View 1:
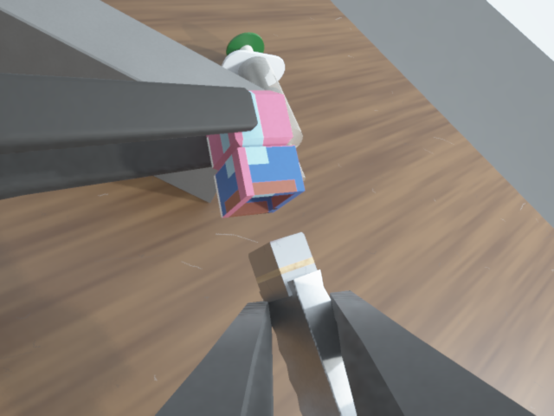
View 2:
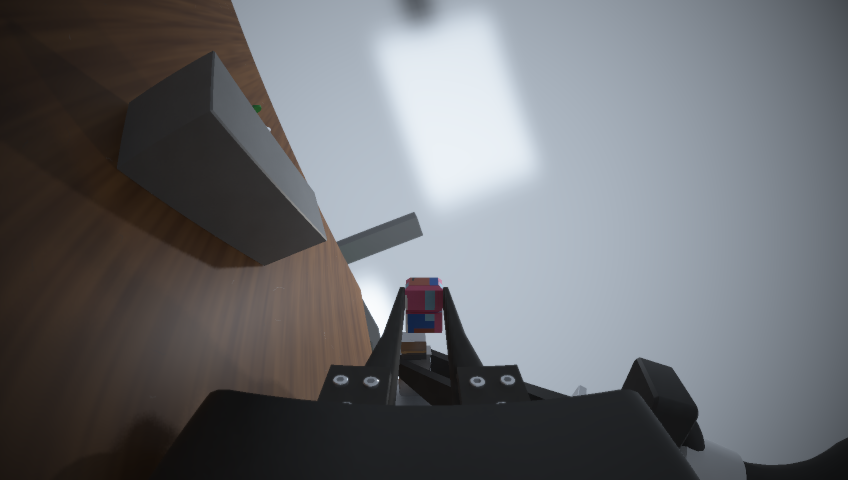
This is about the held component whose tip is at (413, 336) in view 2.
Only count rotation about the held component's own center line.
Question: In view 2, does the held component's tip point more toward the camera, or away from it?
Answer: Toward
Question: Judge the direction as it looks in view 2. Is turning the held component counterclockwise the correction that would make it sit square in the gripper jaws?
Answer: No
